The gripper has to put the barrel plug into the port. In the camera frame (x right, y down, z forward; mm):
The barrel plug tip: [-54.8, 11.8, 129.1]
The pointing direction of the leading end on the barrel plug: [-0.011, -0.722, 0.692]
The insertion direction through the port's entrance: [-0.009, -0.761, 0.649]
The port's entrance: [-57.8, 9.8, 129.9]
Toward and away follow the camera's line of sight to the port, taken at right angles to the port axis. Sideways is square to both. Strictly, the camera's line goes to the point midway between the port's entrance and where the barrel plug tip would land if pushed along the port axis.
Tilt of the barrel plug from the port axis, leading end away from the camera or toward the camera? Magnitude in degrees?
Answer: away, 3°
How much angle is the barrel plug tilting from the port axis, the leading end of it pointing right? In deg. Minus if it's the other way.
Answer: 1
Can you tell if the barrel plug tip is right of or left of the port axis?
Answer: right
